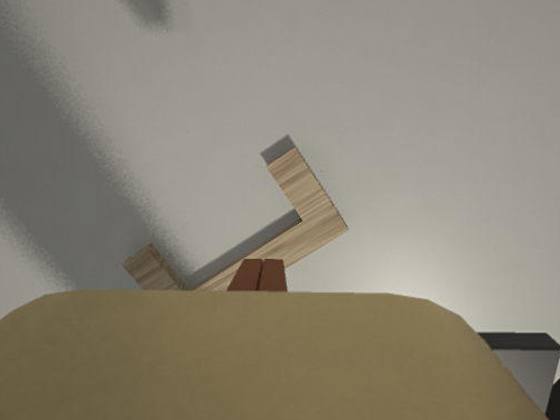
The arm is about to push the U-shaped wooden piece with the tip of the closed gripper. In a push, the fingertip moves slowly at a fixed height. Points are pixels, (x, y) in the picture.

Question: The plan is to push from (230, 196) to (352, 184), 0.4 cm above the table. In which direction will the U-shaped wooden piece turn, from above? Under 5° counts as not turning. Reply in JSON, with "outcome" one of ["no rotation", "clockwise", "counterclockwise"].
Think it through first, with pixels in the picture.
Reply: In the picture, it goes mostly right.
The center of mass is at (242, 255).
The push's line passes above the center of mass.
Pushing right, above the center of mass, turns it clockwise.
Answer: {"outcome": "clockwise"}
